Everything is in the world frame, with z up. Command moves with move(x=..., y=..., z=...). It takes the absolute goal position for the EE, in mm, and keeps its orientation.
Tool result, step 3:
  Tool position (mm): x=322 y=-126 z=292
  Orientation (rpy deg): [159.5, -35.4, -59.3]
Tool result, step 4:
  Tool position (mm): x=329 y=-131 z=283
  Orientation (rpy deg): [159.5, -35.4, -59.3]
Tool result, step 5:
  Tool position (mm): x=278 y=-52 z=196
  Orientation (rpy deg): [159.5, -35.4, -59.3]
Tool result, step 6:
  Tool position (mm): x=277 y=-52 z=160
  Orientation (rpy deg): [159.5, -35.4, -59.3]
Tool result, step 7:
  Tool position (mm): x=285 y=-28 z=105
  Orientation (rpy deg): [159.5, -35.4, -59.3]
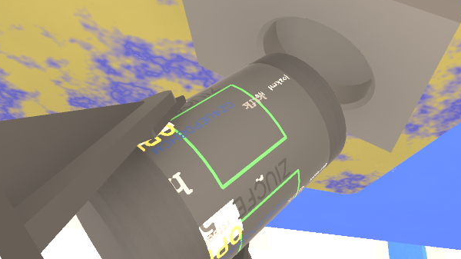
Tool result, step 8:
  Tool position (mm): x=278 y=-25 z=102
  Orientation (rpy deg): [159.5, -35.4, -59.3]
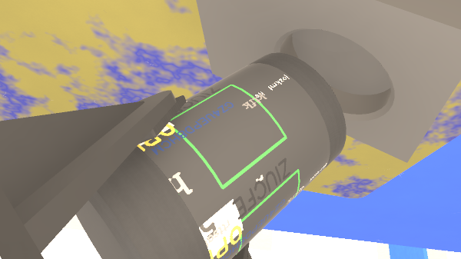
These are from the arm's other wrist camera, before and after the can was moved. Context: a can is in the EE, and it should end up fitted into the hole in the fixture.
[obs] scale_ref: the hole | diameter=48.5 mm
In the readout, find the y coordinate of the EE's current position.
-25
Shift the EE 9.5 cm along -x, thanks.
move(x=183, y=-25, z=102)
